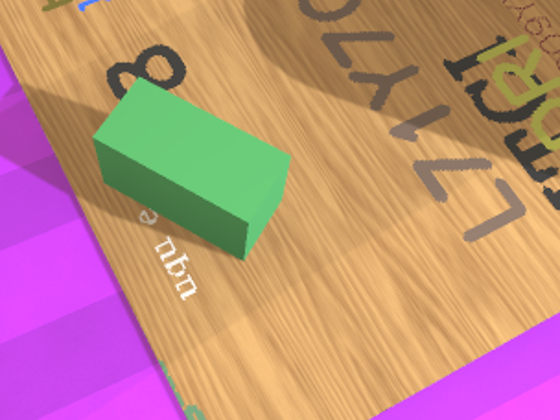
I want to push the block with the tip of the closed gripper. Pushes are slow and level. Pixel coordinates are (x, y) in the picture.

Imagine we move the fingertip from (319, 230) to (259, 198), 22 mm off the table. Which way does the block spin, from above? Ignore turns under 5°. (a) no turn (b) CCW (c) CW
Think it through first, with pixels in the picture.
In the picture, it goes mostly left.
The center of mass is at (192, 170). Projected to the push's height, it's at (191, 161).
The push's line passes through the center of mass.
Pushing left, through the center of mass, slides it with almost no turn.
Answer: a
